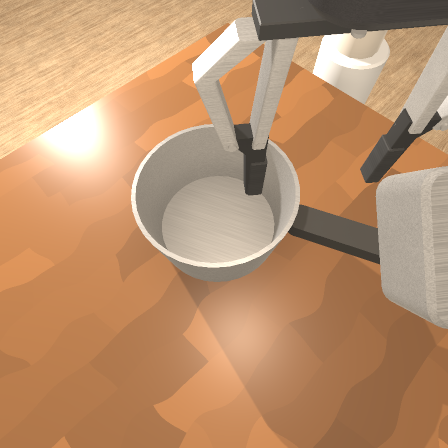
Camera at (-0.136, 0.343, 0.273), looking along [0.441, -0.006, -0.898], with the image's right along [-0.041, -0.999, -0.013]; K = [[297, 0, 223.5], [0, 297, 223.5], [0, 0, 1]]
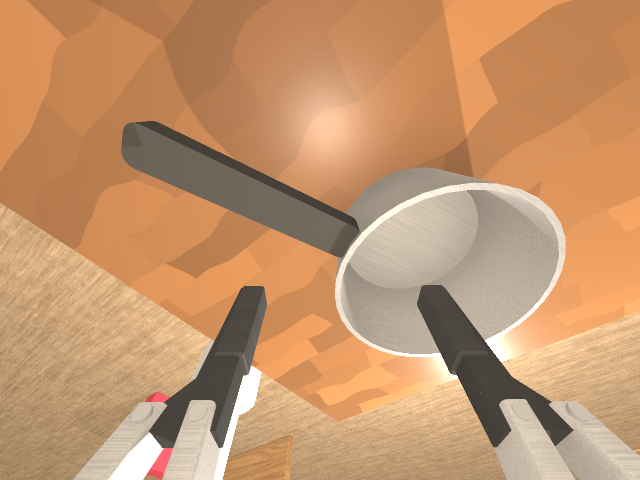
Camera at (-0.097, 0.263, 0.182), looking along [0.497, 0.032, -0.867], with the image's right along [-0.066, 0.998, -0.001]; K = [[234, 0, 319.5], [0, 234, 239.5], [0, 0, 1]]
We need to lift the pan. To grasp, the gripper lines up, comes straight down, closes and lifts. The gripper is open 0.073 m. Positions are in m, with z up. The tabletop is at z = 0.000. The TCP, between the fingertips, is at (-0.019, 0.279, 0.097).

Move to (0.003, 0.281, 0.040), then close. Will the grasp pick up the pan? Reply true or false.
true
